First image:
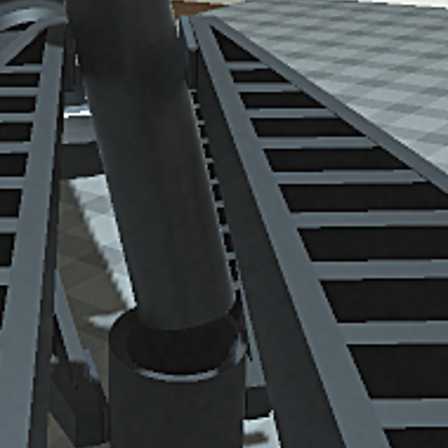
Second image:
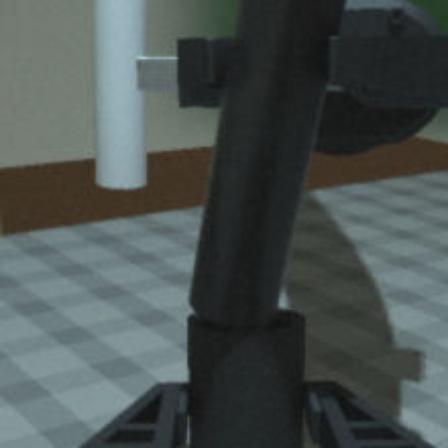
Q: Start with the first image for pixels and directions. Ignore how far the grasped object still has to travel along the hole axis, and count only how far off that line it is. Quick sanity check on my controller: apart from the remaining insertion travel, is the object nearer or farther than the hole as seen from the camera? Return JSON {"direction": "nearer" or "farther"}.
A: {"direction": "farther"}
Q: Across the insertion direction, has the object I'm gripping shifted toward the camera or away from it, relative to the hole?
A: It has shifted away from the camera.
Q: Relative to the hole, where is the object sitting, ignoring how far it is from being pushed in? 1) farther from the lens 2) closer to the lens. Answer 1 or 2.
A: 1
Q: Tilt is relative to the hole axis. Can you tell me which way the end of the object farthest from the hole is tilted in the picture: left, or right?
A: Left
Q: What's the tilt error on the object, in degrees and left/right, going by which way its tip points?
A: 13° right
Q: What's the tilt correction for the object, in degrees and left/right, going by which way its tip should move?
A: 13° left
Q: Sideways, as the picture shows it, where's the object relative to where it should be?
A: Too far right
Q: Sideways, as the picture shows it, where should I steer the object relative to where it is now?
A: Further left
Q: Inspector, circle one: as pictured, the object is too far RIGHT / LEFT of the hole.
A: Right
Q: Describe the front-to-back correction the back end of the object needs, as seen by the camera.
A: Leaning toward the camera
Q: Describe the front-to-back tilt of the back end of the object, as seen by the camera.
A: Leaning away from the camera
